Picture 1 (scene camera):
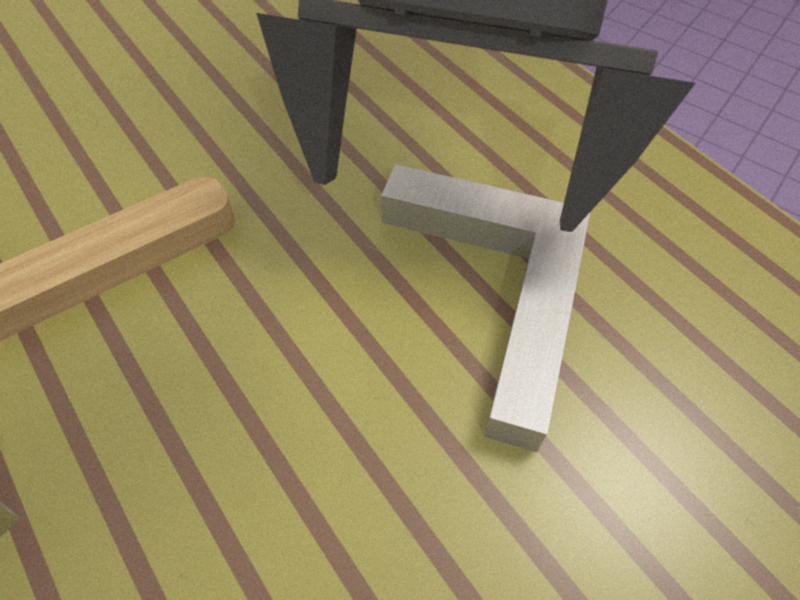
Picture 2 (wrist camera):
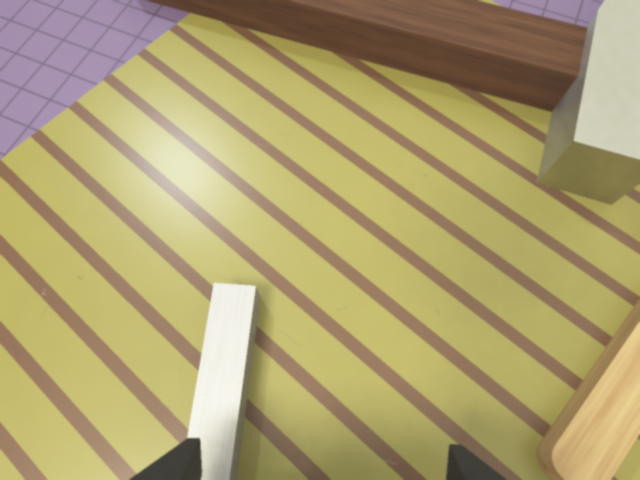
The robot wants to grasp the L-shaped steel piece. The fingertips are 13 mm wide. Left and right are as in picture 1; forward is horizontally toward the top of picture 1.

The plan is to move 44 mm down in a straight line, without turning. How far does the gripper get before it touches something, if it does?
About 16 mm
